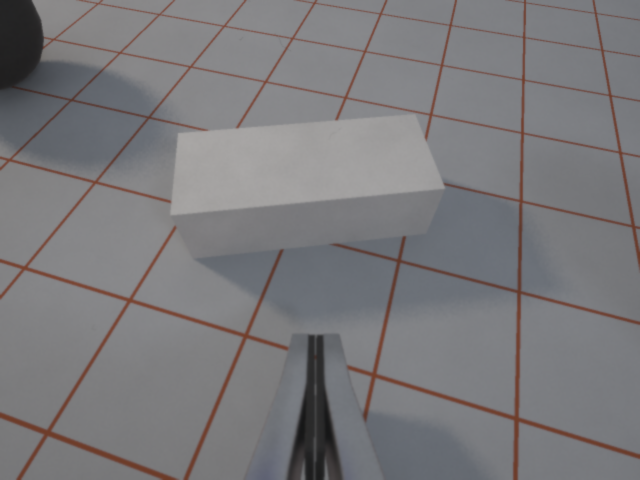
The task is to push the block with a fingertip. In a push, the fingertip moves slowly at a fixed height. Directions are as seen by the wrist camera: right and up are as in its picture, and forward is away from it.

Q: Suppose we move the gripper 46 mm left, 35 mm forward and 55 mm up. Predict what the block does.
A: It slides, and turns clockwise by about 20° (seen from above).
